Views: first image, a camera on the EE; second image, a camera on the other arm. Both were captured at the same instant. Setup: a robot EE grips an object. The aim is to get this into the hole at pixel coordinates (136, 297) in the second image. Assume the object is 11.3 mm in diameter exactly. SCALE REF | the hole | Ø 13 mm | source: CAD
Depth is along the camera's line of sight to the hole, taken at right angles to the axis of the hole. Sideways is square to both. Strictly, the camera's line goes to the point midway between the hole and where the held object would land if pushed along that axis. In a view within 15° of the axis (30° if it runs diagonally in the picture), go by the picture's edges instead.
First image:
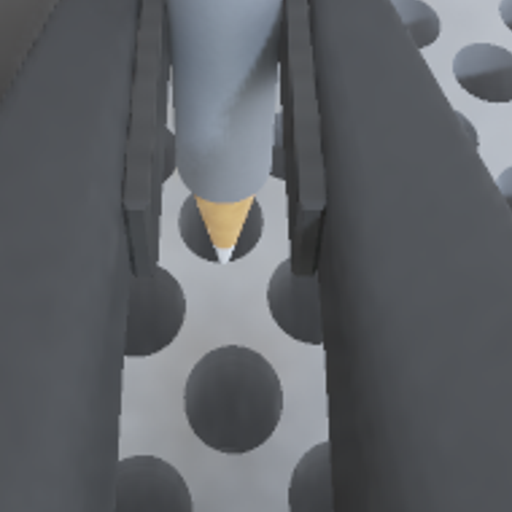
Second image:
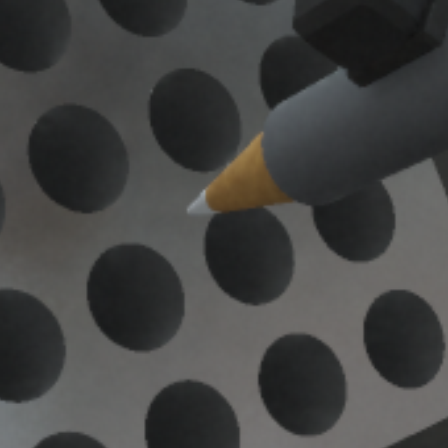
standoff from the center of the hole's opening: 7.3 mm
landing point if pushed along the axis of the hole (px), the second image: [161, 228]
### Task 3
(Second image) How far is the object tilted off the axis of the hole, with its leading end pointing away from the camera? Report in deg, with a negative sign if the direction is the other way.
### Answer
1
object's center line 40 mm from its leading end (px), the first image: [224, 79]
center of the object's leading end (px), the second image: [191, 211]
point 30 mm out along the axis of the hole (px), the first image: [221, 106]
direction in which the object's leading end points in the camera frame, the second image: [-0.49, 0.10, 0.87]
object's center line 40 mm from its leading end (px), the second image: [398, 105]
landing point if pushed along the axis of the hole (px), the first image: [223, 282]
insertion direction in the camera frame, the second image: [-0.49, 0.13, 0.86]
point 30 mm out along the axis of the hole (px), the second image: [273, 229]
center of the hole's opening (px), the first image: [220, 220]
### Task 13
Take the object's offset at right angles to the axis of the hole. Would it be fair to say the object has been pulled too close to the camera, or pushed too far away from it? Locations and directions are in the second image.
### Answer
pushed
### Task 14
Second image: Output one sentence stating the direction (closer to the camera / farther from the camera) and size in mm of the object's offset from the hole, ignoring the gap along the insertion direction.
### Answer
The object is 7.4 mm farther from the camera.
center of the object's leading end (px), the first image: [224, 259]
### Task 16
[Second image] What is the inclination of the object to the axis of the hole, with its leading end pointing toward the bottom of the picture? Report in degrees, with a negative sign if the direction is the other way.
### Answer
-1
